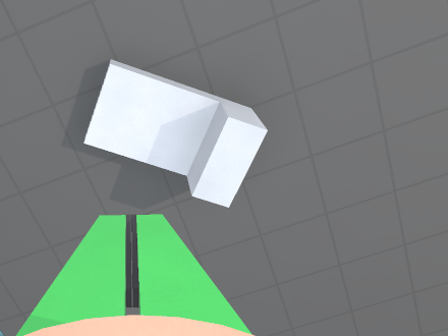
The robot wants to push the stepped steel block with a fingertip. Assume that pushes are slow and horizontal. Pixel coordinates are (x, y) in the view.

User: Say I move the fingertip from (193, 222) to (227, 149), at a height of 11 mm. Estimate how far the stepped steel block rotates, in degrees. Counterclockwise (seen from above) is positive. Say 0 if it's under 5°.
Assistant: 28
